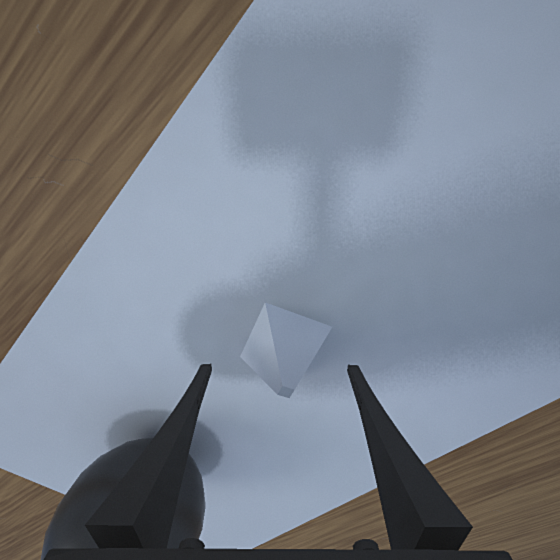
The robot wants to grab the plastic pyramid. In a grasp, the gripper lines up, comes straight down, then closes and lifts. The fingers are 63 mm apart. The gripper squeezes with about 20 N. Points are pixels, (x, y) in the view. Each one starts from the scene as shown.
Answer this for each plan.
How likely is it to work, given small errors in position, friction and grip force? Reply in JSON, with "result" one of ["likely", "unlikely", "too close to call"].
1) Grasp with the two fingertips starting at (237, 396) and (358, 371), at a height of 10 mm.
{"result": "unlikely"}
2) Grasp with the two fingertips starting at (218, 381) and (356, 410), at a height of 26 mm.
{"result": "too close to call"}
